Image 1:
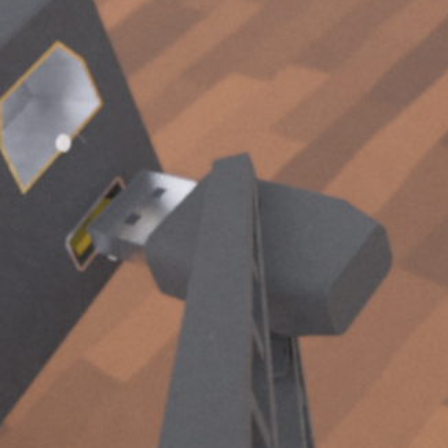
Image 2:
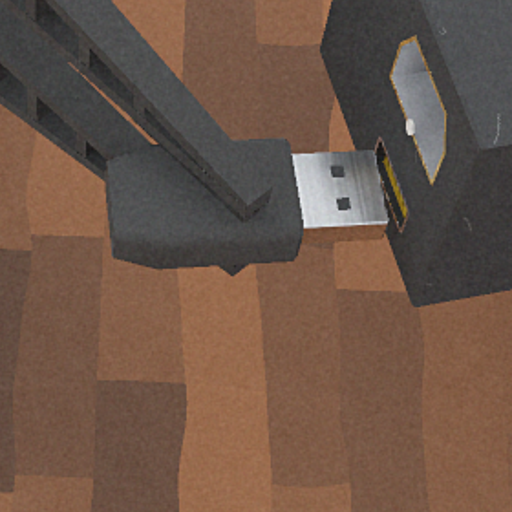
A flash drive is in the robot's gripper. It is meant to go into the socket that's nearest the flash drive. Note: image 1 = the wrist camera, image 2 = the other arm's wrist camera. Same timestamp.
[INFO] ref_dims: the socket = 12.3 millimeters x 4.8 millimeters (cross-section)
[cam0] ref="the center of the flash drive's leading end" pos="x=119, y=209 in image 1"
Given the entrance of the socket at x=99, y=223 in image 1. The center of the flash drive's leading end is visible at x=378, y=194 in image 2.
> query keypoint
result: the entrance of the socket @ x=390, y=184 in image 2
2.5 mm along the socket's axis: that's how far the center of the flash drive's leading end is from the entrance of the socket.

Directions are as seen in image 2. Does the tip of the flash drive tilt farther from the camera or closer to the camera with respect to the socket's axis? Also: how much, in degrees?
closer, 4°

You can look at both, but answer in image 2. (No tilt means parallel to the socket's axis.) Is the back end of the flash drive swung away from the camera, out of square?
Yes
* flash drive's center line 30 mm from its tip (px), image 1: x=307, y=264

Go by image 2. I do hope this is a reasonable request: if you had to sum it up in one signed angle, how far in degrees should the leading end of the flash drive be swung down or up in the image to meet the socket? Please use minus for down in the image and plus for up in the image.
+7°

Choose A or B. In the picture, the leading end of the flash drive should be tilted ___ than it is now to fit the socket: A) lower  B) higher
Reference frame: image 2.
B
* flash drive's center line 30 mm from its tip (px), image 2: x=161, y=206

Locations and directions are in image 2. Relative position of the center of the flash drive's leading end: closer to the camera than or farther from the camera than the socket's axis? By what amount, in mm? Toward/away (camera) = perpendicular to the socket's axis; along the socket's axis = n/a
closer, 1.9 mm

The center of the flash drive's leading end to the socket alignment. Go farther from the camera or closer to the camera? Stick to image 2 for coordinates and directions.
farther
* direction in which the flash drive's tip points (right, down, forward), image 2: [1.00, -0.06, 0.05]
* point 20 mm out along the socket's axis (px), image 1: x=227, y=243
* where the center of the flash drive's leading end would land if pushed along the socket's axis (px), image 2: x=396, y=191
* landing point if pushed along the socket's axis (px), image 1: x=104, y=207

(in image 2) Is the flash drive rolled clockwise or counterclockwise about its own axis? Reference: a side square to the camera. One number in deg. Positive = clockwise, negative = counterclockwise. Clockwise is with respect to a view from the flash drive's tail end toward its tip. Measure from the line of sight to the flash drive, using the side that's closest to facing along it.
-32
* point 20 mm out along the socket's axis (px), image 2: x=251, y=208

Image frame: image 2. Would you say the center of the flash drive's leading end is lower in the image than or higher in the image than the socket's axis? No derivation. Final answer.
lower

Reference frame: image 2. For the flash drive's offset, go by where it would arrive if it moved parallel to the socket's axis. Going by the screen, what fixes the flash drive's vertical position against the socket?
Bring it higher
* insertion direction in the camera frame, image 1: [-0.83, -0.08, 0.55]
